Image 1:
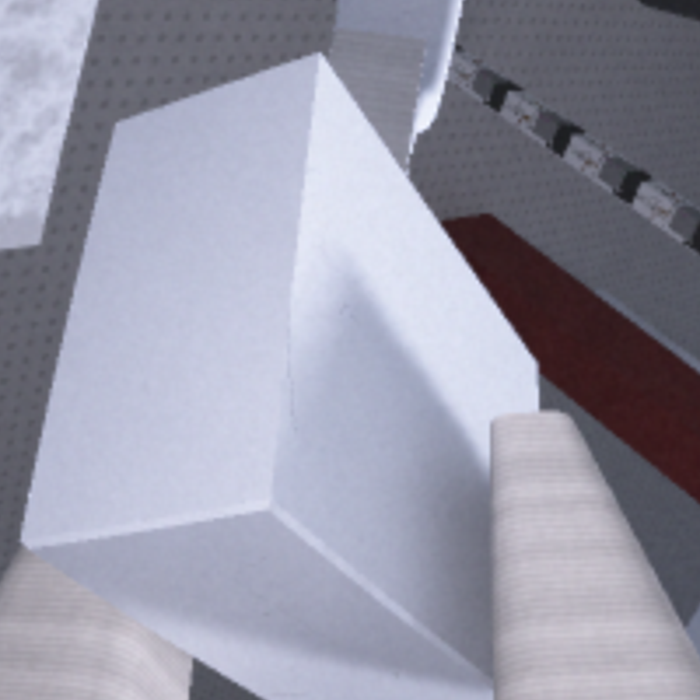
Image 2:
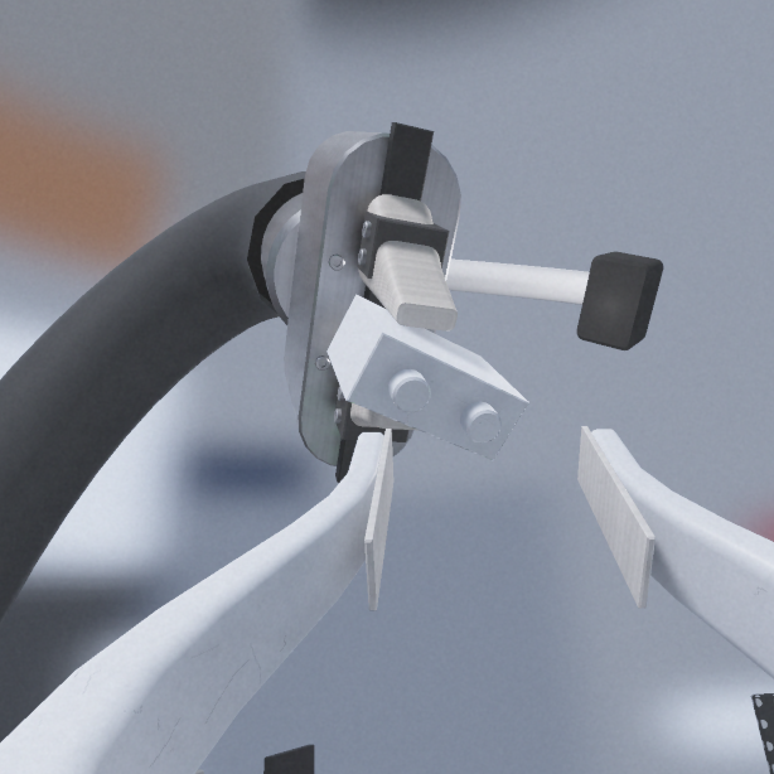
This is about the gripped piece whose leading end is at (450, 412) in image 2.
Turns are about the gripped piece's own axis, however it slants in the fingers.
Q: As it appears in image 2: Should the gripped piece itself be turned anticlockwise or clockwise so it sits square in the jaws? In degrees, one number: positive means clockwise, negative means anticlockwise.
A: -19

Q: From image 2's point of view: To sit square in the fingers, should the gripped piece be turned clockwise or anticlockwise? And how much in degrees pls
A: 19 deg anticlockwise

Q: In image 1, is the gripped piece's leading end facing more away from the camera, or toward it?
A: Away

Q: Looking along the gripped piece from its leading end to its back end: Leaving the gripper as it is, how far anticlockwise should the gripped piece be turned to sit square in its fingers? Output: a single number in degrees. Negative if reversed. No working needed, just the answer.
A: 19

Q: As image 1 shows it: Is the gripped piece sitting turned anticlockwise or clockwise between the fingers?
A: Anticlockwise
